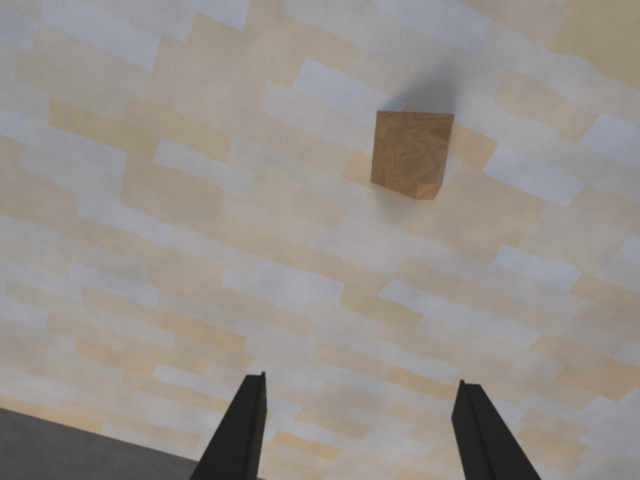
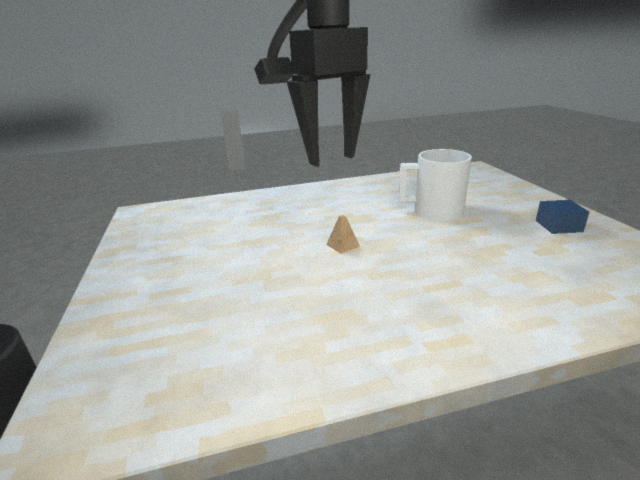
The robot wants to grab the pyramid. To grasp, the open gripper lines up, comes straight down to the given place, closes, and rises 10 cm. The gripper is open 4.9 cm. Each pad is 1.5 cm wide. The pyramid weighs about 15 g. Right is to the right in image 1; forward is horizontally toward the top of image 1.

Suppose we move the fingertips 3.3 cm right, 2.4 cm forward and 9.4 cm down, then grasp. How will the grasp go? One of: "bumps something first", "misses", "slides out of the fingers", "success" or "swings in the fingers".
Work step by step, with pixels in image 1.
Open fingertips: (374, 165) and (498, 169)
Their height above the table: 4.1 cm
Way in: clear.
The fingers overlap it by 0.6 cm from their tips.
Width at the pads: 0.9 cm
Once gripped, the pads press on it about 15° from head-on.
Weight: about 15 g
Center of mass: (414, 160), 0.4 cm horizontally from the middle of where it's gripped
The pads can hold that.
Answer: success
